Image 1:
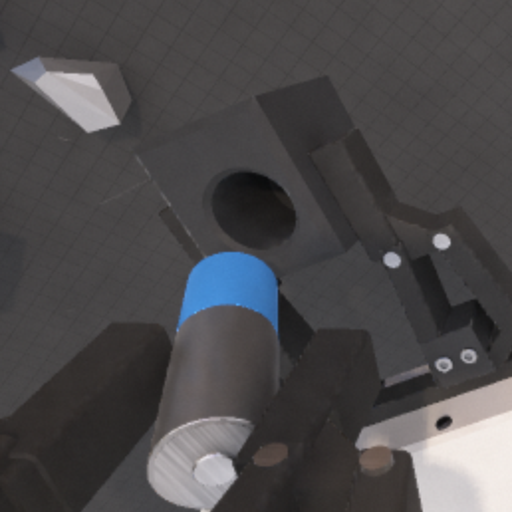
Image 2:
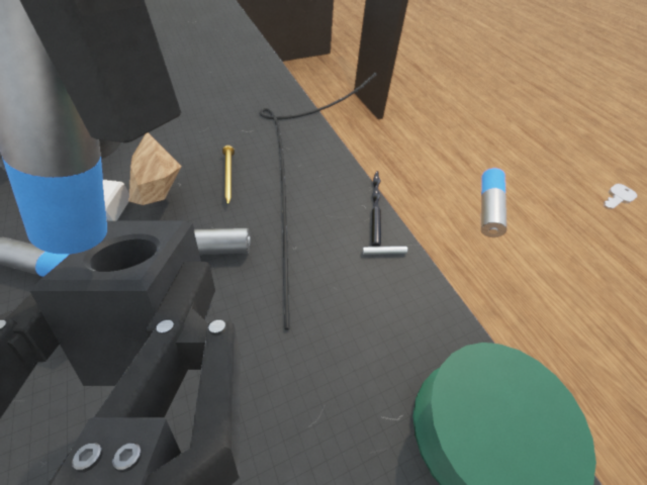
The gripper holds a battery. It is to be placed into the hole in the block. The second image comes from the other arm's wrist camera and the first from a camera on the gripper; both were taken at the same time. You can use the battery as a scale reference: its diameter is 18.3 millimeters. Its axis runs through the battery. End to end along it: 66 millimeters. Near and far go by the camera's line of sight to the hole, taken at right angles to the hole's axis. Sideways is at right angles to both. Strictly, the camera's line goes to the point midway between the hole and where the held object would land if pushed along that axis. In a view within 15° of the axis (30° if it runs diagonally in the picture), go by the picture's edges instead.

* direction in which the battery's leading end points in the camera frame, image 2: [-0.35, 0.67, 0.65]

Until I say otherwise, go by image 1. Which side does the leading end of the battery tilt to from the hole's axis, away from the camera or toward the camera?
away

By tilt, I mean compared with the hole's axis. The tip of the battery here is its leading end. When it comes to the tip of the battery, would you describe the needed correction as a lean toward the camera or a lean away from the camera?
Toward
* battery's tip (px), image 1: (233, 286)
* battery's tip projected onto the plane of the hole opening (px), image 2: (88, 273)
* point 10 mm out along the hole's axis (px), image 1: (230, 226)
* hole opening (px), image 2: (123, 251)
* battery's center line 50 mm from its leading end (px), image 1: (221, 410)
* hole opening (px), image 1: (251, 213)
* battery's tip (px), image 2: (69, 230)
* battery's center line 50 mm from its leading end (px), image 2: (33, 49)

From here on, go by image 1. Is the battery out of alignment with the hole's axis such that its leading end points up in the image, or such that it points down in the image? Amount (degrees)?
up, 16.7°

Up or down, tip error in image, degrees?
Up 16.7°
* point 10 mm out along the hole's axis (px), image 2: (113, 225)

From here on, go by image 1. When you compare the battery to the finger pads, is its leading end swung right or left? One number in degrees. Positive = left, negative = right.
24.7

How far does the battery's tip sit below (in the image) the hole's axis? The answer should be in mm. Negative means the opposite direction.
11
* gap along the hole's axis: 15 mm
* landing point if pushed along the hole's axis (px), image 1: (264, 262)
